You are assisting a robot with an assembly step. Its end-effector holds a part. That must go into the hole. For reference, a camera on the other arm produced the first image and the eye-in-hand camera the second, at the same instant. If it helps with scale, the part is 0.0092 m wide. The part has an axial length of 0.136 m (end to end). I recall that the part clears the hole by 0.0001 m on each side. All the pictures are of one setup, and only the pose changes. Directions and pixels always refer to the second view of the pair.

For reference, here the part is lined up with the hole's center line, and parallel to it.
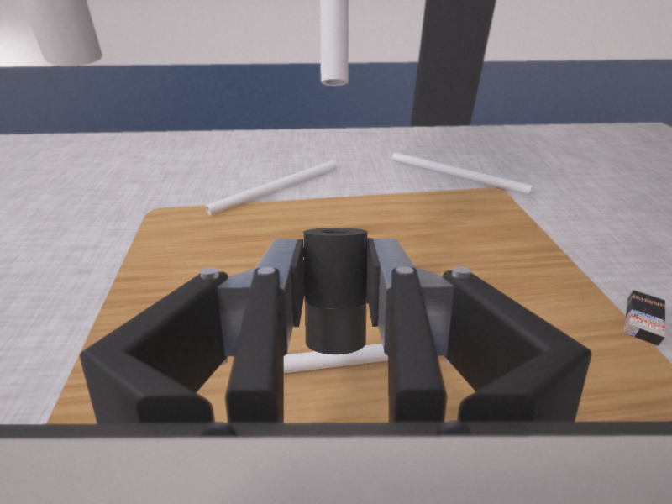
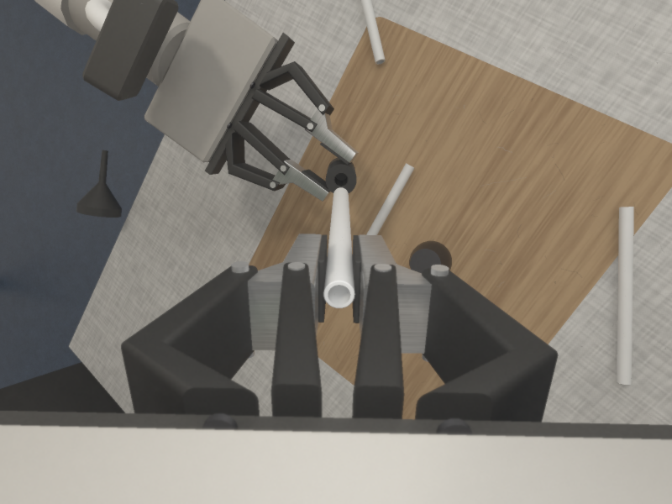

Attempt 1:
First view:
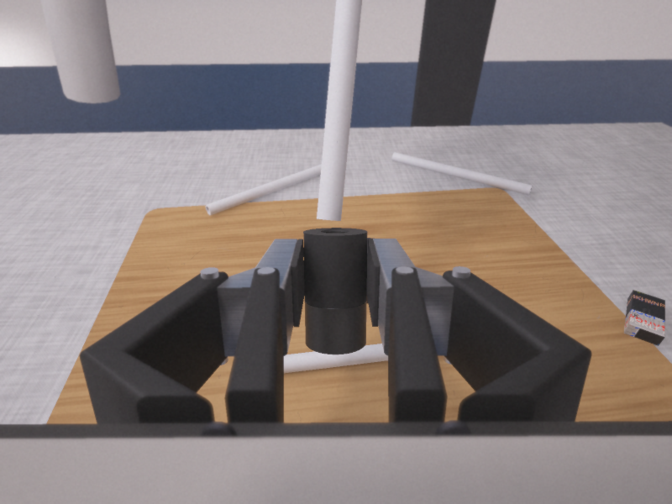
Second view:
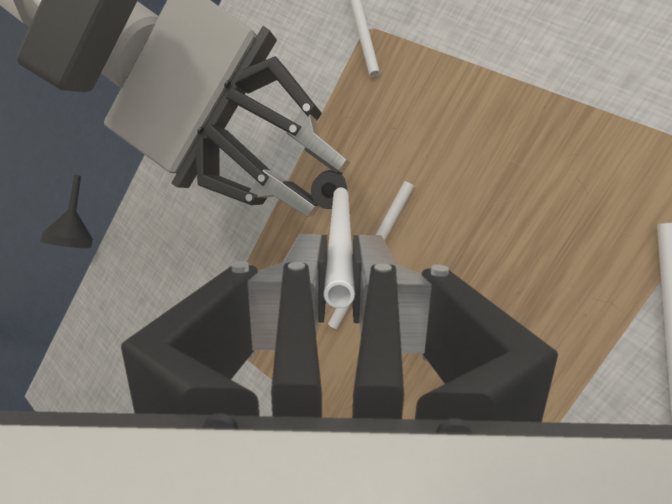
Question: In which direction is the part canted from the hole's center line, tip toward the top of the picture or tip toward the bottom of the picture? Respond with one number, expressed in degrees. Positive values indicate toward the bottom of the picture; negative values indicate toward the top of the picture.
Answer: -7
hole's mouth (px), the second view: (329, 191)
